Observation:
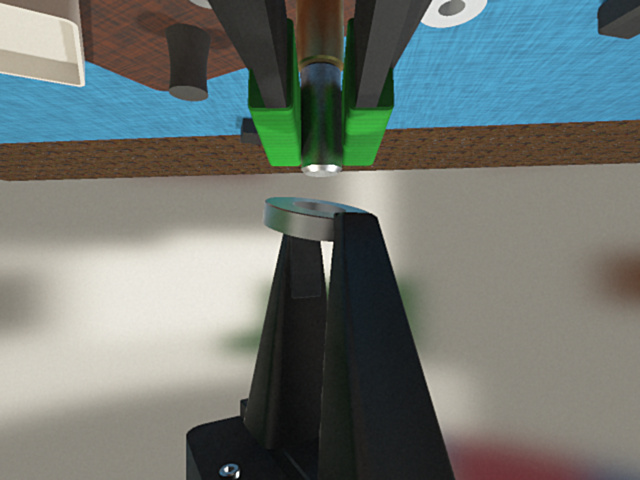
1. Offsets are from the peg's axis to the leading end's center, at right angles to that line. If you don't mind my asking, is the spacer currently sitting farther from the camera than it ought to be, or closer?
closer
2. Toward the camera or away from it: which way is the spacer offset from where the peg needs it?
Toward
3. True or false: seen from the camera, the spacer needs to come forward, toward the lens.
False
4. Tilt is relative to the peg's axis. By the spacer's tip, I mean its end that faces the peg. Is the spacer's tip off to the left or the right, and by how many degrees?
The right, 9°
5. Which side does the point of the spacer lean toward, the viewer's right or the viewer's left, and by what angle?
The viewer's right, 9°
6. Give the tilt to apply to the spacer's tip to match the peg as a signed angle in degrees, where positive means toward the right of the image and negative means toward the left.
-9°
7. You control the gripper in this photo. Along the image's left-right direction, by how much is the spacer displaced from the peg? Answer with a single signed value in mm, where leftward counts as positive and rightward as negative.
+0.7 mm
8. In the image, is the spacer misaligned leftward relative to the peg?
Yes
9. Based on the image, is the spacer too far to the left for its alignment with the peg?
Yes
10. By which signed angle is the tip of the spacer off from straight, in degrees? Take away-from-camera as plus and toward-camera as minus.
-15°
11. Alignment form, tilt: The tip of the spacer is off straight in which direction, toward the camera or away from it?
The tip is off straight by 15° toward the camera.
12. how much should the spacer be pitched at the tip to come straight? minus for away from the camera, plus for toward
-15°
